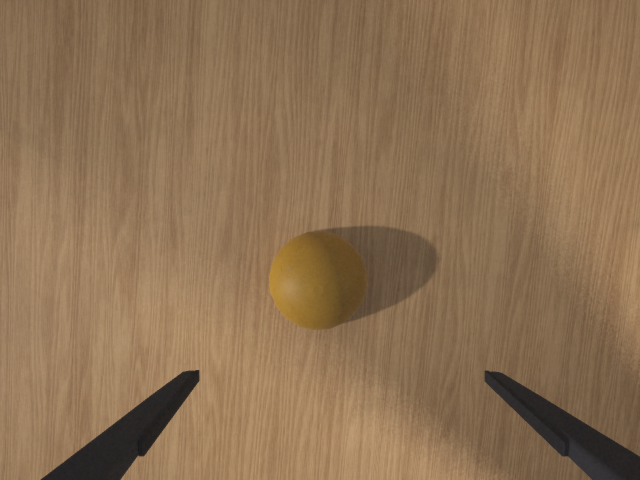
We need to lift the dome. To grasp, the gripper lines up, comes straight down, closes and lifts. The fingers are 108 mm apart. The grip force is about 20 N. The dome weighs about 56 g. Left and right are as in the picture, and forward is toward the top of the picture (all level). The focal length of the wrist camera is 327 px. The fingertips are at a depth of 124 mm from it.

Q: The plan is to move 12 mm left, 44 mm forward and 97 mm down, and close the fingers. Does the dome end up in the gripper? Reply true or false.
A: false

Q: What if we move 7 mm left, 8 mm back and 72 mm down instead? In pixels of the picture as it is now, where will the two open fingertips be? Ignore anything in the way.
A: (231, 331) and (411, 332)

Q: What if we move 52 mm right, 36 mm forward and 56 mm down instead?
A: (331, 262) and (529, 263)
